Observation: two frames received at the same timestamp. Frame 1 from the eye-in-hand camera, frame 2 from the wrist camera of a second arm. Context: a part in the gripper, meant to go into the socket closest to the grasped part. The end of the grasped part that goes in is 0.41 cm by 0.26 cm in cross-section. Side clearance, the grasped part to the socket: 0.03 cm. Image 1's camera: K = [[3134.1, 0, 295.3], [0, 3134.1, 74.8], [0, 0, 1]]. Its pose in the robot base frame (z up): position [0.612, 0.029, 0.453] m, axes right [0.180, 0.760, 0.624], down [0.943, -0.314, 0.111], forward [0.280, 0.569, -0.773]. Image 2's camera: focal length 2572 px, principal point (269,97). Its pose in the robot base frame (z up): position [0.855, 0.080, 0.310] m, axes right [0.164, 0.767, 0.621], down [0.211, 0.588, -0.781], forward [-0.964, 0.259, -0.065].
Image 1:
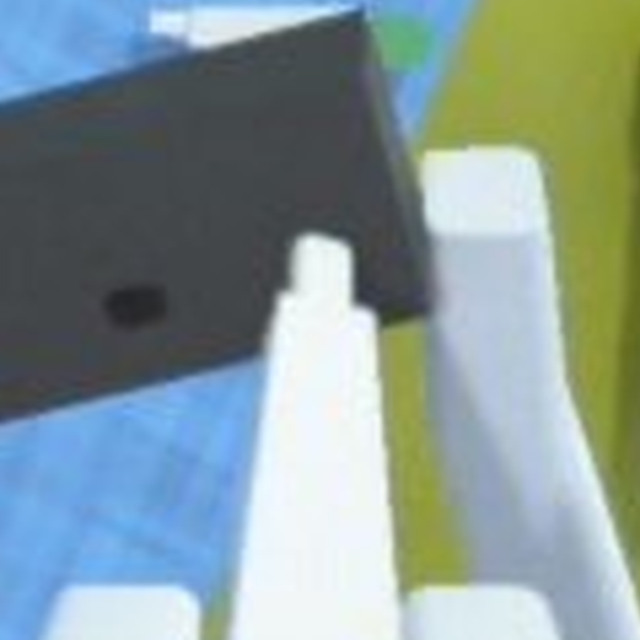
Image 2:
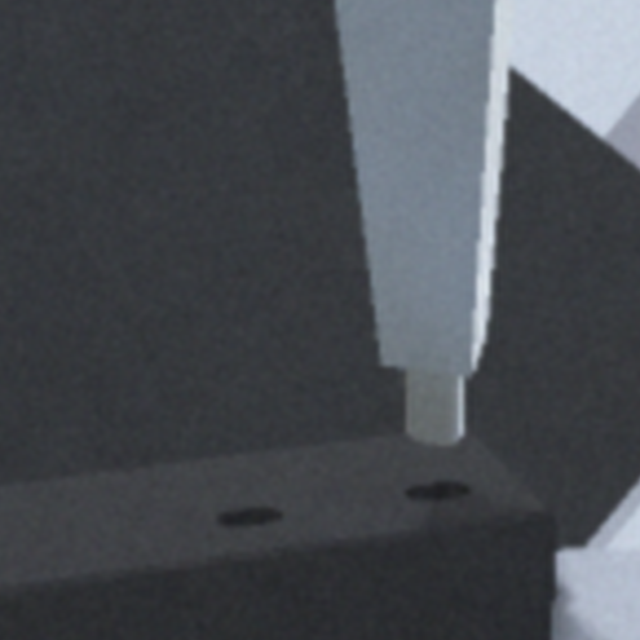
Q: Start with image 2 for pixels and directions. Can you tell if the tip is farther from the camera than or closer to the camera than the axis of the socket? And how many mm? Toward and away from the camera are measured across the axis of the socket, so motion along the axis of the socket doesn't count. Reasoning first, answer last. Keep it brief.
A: Image 2: tip at (435,433), socket at (437,491)
Image 1: tip at (320,251), socket at (321,259)
Let g be the gap along the axis, d the offset away from image 2's camera, and s the offset to the right in image 2
s ≈ -0.1 mm
In image 2 it looks 4.0 mm out along the axis: 0.93 g + 0.37 d = 4.0
In image 1 it looks -0.6 mm out along the axis: 0.35 g - 0.94 d - 0.02 s = -0.6
Solving: g = 3.5 mm, d = 2.0 mm
=> 2.0 mm farther

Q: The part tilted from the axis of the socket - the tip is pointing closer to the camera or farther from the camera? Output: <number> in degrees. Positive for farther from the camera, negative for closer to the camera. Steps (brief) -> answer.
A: If it were straight, the part would be seen about 70° from end-on
It's seen about 48° from end-on
Its tail end leans 70 - 48 = 22° closer to the camera, so its tip points farther from the camera
=> 22

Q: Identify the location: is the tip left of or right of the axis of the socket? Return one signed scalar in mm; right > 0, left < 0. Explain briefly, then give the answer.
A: Tip at (435,433), socket at (437,491)
Gap along the axis ≈ 3.6 mm
Pushed straight in, it lands at (436,481)
Its miss has a component of 1.0 px left
Scale that way ≈ 14.1 px/mm
Offset = 1.0 / 14.1 = 0.1 mm
=> -0.1

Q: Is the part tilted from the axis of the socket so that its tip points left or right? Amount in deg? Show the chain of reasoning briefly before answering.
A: Tip at (435,433)
30 mm back along its center line: (429,84)
If it were straight, that would be at (424,19)
The difference has a component of 3.4 px right
At about 15.05 px/mm, that's 3.4 / 15.05 = 0.2 mm
Its tail end leans asin(0.2 / 30) = 0° that way
=> 0°

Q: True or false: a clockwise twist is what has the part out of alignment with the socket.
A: True

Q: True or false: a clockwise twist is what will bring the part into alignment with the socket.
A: False
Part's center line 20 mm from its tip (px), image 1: (311,457)
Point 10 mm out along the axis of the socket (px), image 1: (318,311)
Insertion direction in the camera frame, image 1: [0.03, -0.29, 0.96]
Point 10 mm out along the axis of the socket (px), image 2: (434,356)
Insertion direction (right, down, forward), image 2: [0.04, 0.97, 0.22]
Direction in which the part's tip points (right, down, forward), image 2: [0.05, 0.83, 0.56]
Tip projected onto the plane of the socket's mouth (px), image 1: (322,234)

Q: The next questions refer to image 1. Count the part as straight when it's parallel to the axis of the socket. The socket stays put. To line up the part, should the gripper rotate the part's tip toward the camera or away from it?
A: Rotate the tip 21° away from the camera.

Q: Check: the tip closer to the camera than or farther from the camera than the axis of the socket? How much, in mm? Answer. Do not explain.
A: 1.9 mm closer

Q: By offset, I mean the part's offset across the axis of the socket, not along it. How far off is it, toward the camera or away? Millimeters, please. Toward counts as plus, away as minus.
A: +1.9 mm
